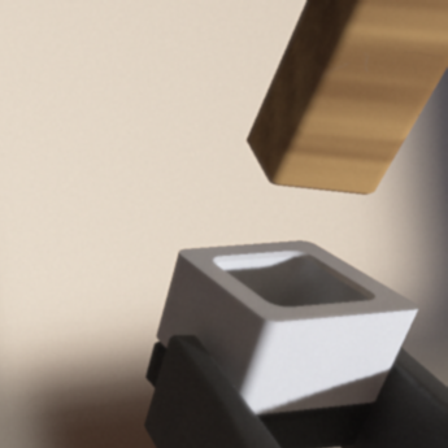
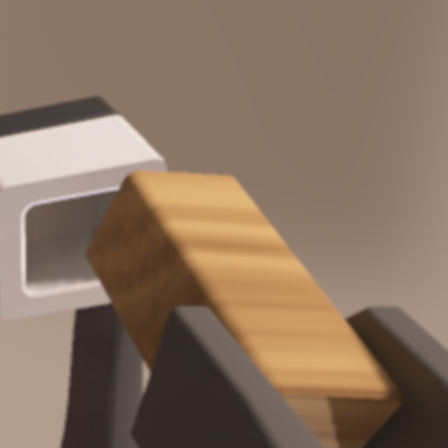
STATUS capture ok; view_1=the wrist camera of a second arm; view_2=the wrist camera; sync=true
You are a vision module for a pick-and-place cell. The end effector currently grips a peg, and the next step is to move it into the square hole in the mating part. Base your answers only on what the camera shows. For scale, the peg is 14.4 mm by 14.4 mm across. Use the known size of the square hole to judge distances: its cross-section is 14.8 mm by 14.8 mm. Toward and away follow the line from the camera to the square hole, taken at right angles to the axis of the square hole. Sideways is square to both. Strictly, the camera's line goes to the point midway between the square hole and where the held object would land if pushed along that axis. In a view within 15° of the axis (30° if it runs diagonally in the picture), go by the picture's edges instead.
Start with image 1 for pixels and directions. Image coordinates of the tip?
(305, 167)
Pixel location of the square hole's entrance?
(290, 277)
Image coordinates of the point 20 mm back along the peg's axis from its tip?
(376, 27)
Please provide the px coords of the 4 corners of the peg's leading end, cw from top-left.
(247, 141), (338, 151), (370, 195), (270, 184)
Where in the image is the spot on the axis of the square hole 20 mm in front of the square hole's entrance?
(340, 138)
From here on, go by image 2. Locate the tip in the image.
(156, 217)
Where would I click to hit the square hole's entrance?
(79, 243)
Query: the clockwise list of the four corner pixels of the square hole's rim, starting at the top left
(25, 208), (135, 187), (130, 277), (26, 295)
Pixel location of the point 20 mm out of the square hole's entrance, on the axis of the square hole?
(132, 319)
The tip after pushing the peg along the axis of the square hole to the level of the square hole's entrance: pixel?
(120, 174)
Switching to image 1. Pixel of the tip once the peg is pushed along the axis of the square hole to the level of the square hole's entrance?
(278, 246)
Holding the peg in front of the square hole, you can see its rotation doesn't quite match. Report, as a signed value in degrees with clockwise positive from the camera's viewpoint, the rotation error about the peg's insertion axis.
+18.0 degrees
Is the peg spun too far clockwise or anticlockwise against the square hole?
clockwise
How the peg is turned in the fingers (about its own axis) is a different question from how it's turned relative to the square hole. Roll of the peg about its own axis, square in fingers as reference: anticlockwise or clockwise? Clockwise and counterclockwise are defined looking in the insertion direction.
clockwise
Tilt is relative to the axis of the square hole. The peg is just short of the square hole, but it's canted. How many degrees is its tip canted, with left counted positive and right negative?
+7.0°
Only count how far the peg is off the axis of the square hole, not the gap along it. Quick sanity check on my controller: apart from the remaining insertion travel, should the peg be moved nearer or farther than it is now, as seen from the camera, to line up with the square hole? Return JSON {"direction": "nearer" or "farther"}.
{"direction": "nearer"}
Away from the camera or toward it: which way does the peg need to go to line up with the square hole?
toward
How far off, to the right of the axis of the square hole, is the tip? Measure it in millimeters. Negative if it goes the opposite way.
-2.8
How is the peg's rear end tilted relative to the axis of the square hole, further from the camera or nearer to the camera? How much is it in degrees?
nearer, 6.8°
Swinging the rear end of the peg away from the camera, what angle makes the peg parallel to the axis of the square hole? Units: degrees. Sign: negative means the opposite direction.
6.8
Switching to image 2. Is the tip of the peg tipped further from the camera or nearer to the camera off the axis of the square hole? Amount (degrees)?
nearer, 8.7°
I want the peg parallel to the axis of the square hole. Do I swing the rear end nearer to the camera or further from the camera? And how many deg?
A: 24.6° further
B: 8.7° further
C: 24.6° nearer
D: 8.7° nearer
D
